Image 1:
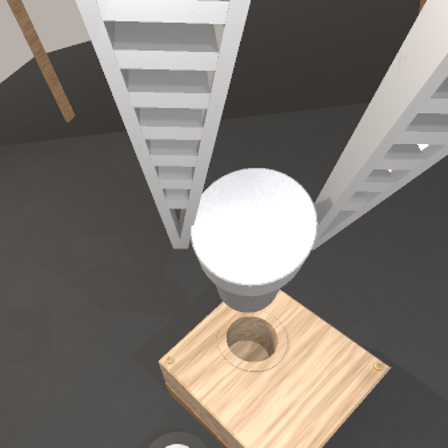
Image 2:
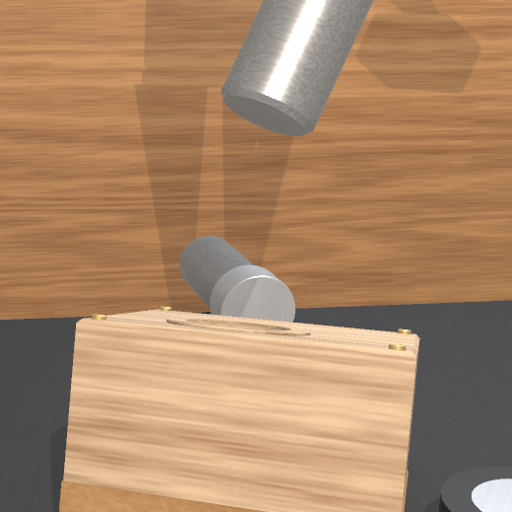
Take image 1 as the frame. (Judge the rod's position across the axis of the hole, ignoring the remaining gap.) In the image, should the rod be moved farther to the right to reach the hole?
Yes

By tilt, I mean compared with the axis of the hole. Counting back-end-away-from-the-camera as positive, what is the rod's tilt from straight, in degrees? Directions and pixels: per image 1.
-21 degrees

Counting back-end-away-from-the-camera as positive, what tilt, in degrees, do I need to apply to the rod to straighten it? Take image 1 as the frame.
21 degrees

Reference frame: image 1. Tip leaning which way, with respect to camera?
Away from the camera.

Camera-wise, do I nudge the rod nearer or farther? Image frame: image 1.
nearer
